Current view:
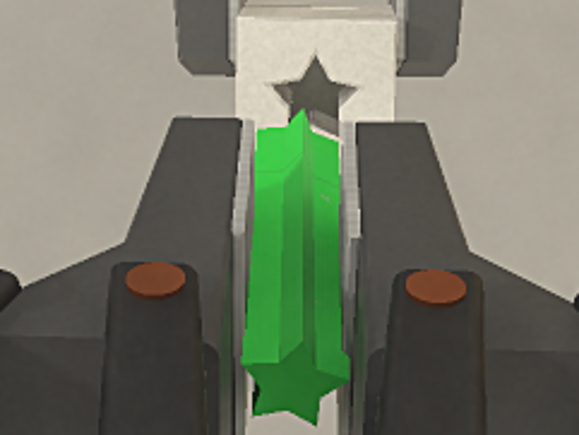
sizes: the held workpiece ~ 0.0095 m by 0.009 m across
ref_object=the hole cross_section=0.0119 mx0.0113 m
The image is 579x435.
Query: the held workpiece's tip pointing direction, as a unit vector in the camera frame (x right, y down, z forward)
[0.05, -0.49, 0.87]
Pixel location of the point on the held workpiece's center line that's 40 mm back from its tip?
[292, 356]
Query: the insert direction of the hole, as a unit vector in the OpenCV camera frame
[0.07, -0.23, 0.97]
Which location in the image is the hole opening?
[314, 101]
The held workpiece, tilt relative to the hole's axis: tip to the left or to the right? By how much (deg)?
Left, 1 deg
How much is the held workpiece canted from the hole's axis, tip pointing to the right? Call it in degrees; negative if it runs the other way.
-1
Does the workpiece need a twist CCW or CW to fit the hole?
It needs a 9° twist CCW.
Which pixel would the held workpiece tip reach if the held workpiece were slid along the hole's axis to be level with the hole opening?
[300, 104]
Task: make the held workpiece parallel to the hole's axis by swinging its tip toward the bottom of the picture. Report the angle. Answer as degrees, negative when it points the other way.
+16
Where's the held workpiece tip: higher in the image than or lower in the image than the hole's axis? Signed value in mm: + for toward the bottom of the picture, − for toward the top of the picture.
+0.4
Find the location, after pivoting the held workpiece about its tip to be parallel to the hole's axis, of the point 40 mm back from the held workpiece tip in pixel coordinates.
[283, 240]
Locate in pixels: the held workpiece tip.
[295, 146]
